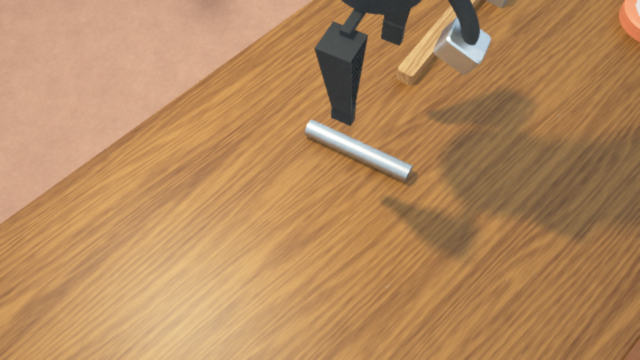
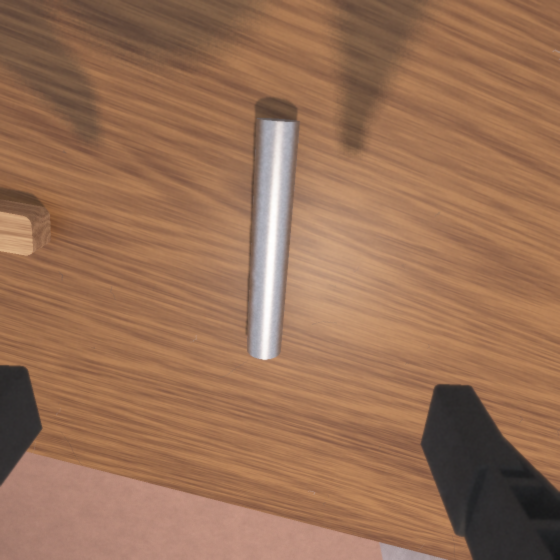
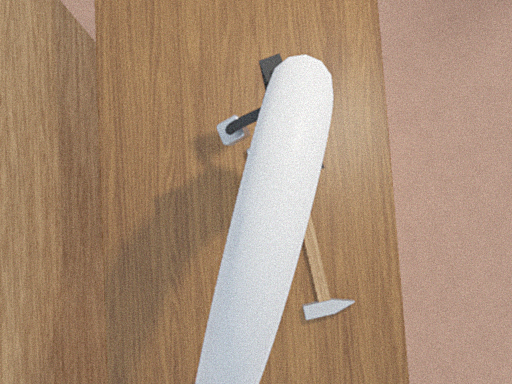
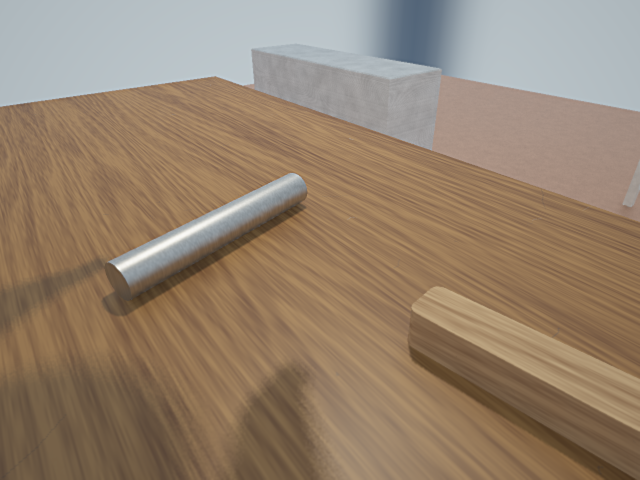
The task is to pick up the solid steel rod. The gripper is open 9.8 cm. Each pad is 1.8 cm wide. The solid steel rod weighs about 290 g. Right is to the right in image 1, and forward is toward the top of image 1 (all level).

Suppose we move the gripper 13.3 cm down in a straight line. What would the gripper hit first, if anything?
The table
